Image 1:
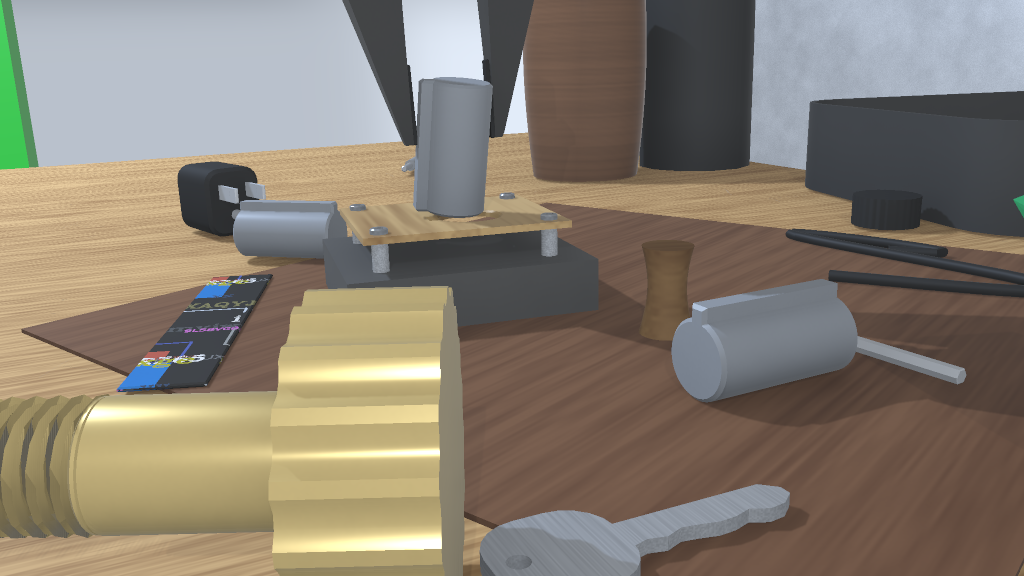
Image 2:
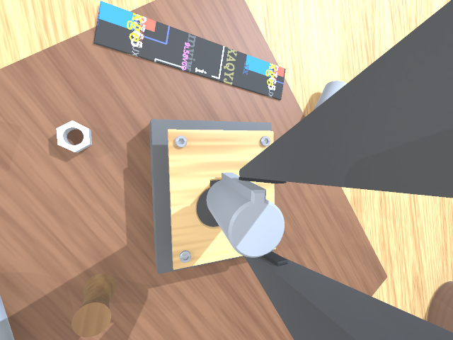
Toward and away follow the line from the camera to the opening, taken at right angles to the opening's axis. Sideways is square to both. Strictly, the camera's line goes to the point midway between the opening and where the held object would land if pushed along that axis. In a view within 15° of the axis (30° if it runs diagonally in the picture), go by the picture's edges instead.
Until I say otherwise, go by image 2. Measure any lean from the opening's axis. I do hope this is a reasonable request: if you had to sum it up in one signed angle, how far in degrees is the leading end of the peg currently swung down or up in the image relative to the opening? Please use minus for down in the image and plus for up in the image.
+7°
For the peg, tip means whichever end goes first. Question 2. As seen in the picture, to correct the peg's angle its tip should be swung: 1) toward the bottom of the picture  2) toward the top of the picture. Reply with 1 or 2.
1
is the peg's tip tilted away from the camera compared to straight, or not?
yes
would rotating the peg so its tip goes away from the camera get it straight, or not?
no
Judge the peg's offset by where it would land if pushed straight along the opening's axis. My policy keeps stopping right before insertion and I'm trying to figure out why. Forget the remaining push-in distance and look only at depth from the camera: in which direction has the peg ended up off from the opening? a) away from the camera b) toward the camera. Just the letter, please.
a
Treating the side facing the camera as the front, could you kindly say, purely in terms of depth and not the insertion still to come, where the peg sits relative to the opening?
Behind it
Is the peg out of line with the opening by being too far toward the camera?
No
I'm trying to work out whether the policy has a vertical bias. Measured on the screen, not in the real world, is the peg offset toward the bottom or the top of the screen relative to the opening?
Top
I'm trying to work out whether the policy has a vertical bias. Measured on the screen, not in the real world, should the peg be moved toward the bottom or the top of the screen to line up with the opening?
Bottom
